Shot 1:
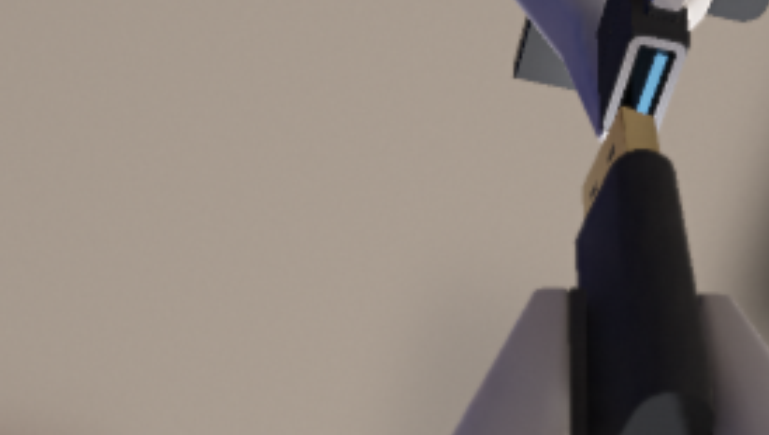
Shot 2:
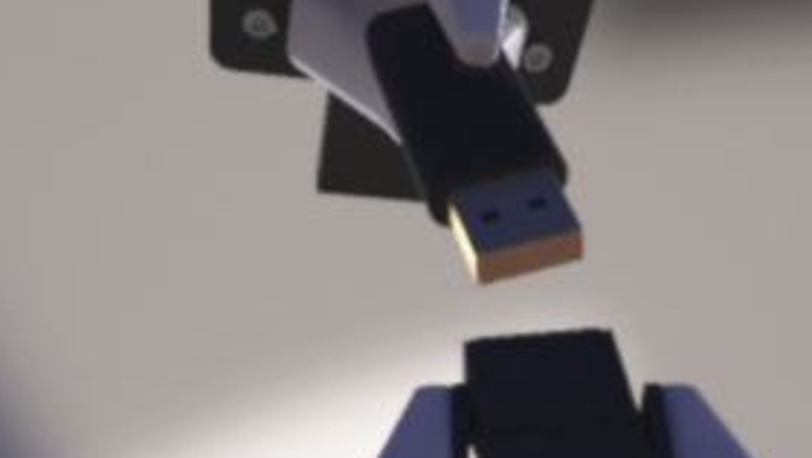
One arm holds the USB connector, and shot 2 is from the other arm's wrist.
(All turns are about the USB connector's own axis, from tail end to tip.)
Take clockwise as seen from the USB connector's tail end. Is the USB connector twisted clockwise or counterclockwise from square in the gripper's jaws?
clockwise
